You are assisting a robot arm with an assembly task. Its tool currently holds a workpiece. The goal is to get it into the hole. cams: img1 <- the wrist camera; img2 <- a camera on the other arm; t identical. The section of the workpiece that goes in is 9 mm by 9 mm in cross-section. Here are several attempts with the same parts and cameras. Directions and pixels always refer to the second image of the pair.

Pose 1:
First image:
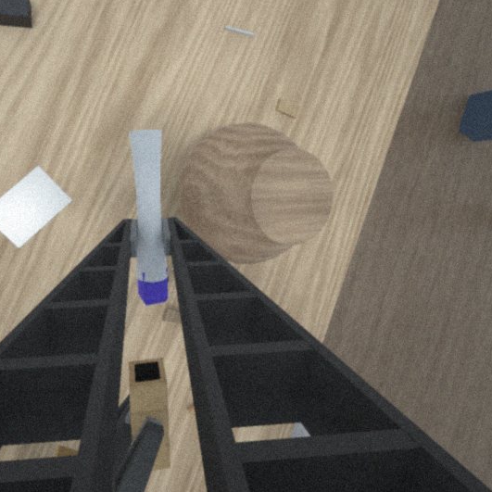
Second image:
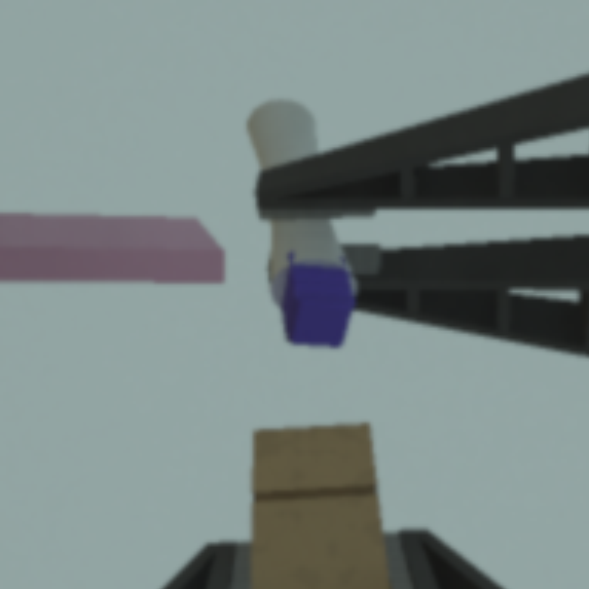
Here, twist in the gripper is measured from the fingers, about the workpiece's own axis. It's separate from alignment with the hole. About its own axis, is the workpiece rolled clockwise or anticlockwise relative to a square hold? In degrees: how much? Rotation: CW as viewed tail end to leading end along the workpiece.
17° anticlockwise
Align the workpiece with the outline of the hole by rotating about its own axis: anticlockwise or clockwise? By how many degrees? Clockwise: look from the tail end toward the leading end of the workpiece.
13° clockwise
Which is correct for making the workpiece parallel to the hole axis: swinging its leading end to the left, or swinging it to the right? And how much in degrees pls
4° left
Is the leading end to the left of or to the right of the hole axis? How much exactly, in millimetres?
2 mm right
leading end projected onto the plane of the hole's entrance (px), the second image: (332, 481)

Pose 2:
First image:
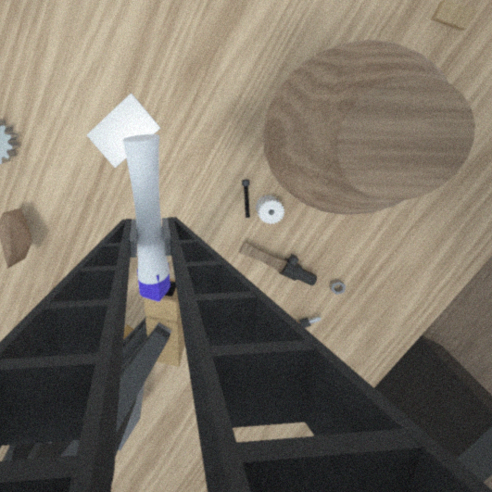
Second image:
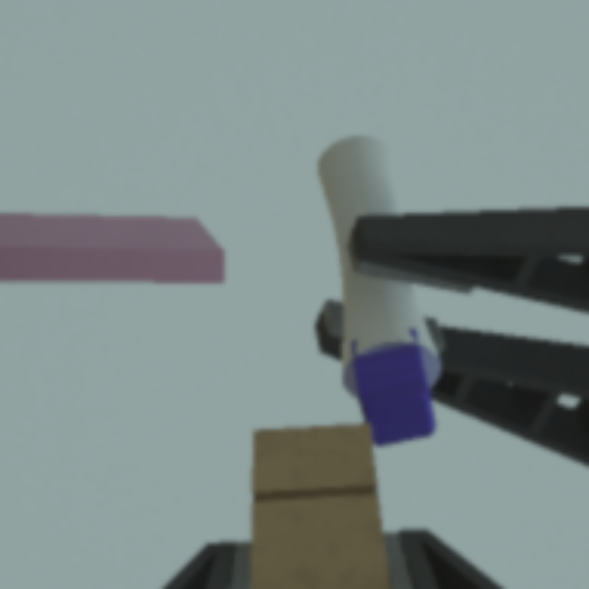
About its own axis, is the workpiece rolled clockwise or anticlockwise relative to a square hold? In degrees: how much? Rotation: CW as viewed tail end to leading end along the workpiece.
31° clockwise
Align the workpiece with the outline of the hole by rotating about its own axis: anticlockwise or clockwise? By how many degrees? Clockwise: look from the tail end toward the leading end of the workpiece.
11° anticlockwise
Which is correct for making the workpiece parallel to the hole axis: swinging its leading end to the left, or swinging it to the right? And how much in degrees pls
1° left
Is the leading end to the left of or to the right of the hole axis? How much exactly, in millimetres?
11 mm right
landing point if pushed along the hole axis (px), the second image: (405, 457)

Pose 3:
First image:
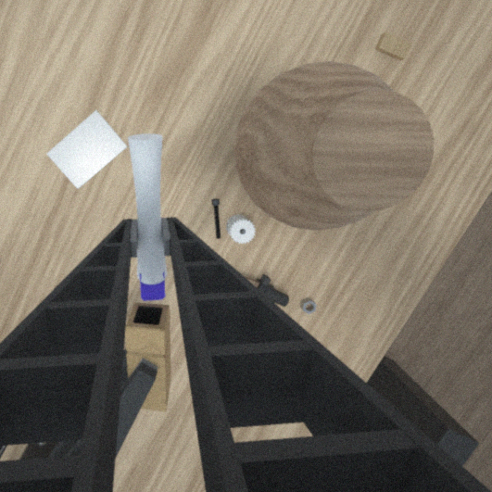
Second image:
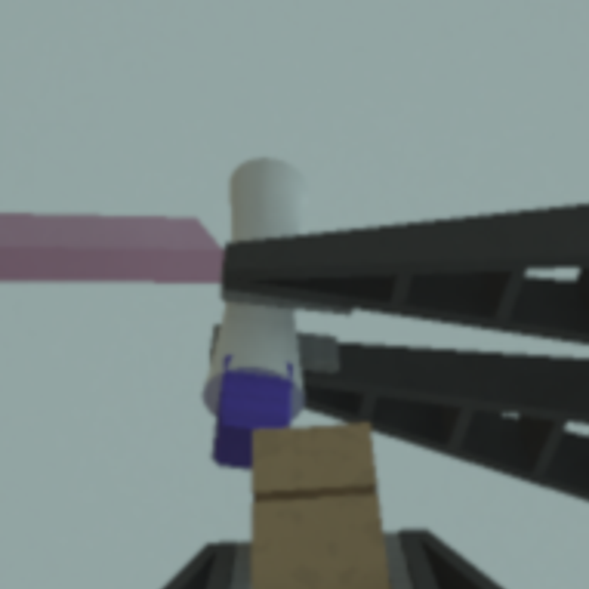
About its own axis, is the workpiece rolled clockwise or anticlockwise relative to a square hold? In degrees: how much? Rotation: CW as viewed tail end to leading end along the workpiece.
0°
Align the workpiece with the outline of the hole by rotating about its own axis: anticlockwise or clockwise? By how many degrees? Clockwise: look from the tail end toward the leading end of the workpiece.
12° clockwise
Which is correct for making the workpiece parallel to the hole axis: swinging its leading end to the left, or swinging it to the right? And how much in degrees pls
3° right
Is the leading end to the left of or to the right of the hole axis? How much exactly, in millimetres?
8 mm left
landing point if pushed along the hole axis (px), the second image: (249, 470)
